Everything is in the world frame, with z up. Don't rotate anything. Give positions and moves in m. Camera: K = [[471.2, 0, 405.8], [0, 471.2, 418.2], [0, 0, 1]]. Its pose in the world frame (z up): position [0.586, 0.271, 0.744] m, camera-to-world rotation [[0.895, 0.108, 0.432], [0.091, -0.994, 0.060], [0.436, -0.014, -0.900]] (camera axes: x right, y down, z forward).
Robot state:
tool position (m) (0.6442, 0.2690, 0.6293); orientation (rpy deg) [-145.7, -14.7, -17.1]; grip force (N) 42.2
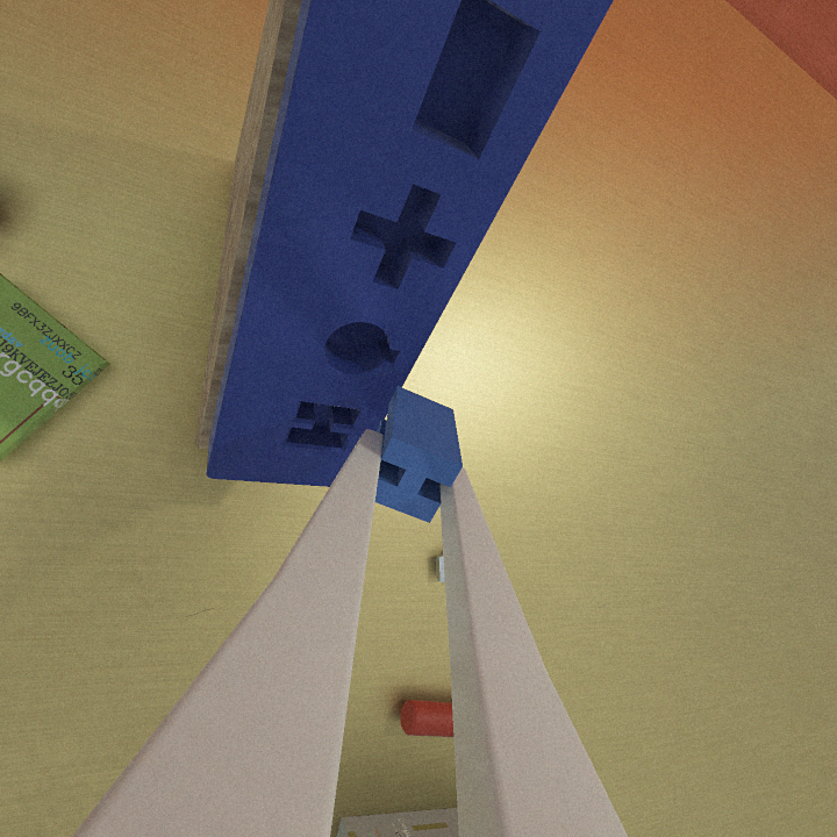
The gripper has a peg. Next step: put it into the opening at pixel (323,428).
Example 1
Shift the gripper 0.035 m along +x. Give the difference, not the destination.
(0.0350, 0.0000, 0.0000)

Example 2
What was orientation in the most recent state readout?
[-145.7, -14.7, -17.1]

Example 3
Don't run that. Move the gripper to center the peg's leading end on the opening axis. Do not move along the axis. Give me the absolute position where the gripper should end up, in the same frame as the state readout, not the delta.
(0.6217, 0.2571, 0.6156)
